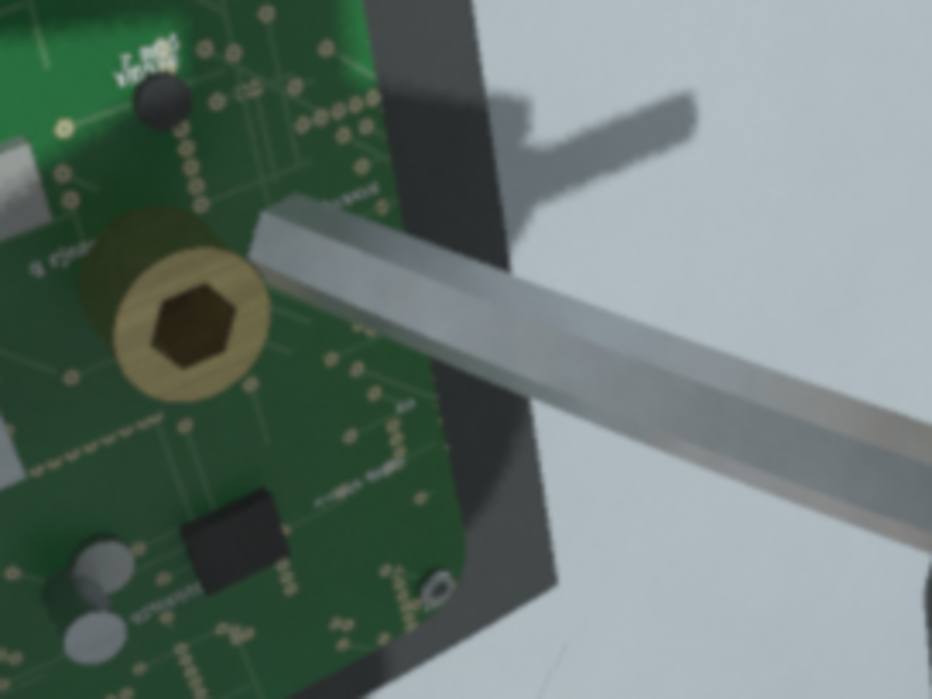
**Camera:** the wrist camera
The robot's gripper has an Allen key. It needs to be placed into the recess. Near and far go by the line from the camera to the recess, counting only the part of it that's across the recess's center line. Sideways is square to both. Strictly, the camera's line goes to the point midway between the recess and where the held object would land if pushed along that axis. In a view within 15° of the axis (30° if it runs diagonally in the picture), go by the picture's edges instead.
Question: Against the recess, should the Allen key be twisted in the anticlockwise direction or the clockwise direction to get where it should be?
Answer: anticlockwise

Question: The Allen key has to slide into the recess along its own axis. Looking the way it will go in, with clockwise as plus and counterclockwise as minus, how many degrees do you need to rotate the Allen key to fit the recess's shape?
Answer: -6°

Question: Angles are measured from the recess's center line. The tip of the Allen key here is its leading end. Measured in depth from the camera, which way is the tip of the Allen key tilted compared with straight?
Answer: Toward the camera

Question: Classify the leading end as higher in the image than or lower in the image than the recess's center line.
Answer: higher

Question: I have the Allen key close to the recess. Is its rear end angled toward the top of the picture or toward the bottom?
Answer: Top

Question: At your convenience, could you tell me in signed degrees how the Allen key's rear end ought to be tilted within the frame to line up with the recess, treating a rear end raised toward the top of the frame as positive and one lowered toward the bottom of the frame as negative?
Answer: -15°

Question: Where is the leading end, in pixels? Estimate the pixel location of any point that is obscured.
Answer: [278, 236]

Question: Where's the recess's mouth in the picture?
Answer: [193, 326]

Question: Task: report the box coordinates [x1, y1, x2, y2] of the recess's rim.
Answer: [150, 283, 236, 368]

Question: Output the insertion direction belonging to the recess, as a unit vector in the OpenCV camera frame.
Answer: [-0.58, -0.28, 0.76]

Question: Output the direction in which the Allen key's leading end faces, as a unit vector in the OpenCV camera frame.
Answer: [-0.83, -0.25, 0.50]

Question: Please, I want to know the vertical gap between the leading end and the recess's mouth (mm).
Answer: 2.3 mm

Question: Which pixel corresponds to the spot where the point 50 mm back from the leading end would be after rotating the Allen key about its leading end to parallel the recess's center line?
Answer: [686, 562]

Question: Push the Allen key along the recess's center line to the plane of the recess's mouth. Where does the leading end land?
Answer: [267, 227]
